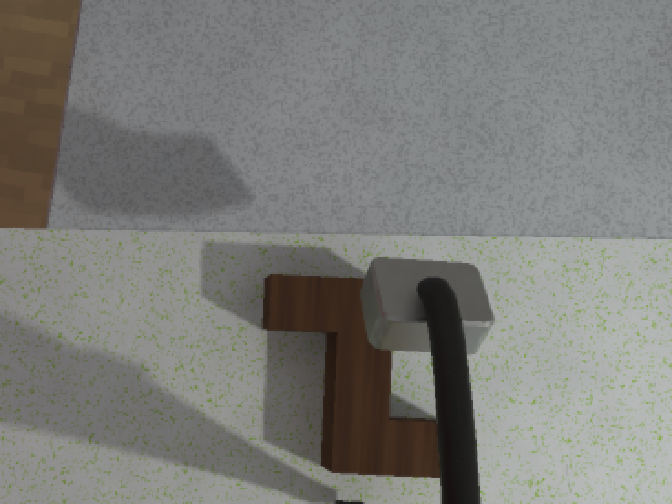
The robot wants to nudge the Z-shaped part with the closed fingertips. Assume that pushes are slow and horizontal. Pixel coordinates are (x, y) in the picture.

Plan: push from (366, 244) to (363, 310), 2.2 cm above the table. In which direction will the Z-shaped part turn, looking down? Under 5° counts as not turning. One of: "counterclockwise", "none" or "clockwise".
none
